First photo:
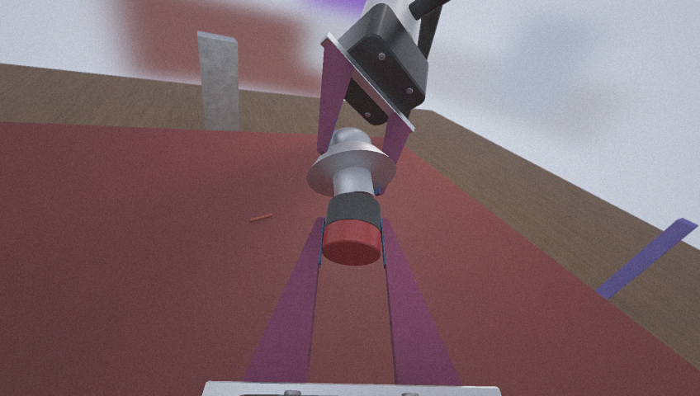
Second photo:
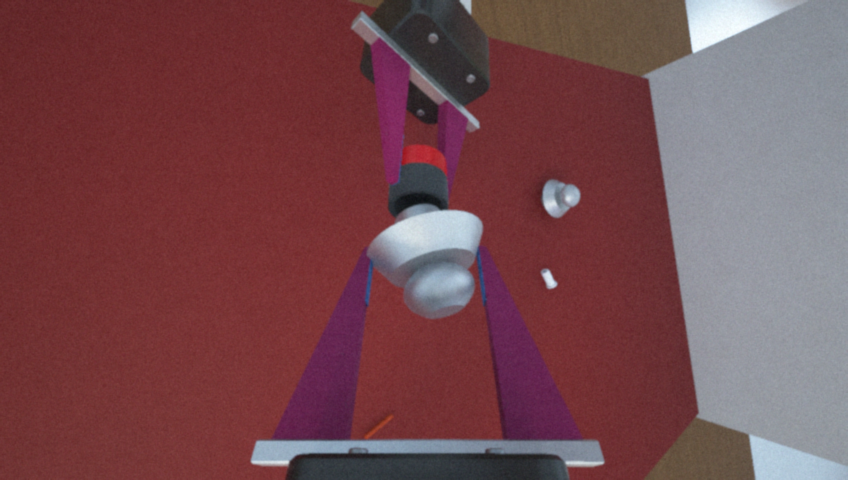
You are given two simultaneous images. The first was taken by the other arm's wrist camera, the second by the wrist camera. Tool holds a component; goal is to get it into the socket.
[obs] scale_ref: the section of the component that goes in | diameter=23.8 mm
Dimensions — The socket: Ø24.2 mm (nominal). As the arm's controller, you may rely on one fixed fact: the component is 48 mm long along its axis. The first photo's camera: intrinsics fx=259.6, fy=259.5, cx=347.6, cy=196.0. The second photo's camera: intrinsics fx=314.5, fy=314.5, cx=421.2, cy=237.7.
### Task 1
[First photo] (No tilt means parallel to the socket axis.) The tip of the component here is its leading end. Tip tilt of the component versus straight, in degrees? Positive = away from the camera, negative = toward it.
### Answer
+10°
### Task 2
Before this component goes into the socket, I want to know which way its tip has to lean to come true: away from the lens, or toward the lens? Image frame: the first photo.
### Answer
Toward the lens
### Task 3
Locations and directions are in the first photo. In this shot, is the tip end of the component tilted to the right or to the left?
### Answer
It's tilted to the right.
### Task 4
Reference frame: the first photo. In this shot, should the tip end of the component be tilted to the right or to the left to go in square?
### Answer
It should be tilted to the left.
